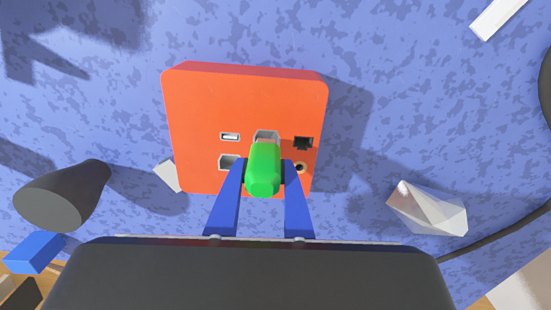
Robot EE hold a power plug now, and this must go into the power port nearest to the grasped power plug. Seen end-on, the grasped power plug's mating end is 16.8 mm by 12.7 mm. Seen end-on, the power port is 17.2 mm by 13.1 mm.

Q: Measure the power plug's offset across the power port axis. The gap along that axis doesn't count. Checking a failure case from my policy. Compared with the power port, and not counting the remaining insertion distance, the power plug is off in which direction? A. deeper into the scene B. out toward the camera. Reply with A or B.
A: A
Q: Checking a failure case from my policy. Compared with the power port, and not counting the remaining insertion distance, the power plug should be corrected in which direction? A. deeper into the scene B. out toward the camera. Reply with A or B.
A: B
